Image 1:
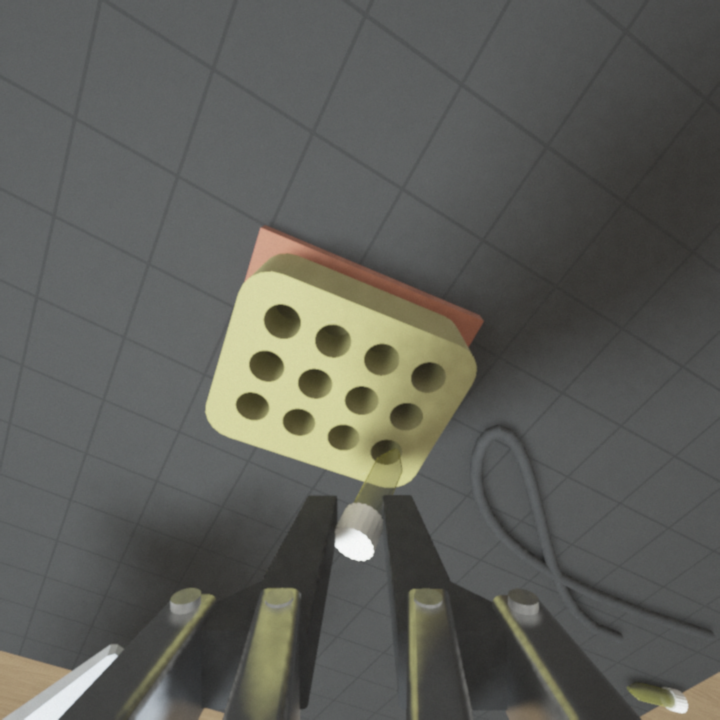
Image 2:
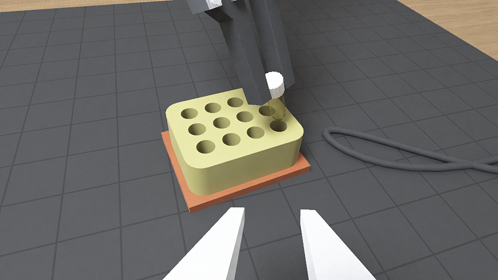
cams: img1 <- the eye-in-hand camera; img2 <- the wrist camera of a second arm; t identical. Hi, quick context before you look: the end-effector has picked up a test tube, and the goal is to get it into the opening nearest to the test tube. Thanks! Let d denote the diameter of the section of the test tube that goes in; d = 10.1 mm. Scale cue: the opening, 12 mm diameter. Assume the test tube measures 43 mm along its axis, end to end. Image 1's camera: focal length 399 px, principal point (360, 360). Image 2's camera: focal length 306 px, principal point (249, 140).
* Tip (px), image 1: (396, 451)
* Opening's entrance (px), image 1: (386, 452)
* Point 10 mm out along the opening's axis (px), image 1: (387, 470)
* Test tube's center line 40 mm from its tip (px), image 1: (356, 536)
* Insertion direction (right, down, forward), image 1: [0.01, -0.44, 0.90]
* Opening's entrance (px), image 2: (278, 125)
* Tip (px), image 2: (279, 120)
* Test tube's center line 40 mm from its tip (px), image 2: (272, 83)
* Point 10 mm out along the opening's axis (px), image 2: (280, 114)
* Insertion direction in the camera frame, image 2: [-0.05, 0.71, 0.71]
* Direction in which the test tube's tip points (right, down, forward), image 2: [0.18, 0.48, 0.86]
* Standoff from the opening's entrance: 0.0018 m
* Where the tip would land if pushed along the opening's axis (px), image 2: (279, 122)
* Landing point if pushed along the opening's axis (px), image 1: (395, 448)
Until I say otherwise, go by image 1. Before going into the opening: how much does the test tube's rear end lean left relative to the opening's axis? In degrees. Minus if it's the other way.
21
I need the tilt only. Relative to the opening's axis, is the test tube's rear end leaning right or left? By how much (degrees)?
Left, 21 deg
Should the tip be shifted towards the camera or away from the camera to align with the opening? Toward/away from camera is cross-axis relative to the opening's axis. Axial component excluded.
Away
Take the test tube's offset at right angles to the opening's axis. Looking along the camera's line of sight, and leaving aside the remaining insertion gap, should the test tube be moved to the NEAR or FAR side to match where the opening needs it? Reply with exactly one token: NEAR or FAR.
FAR
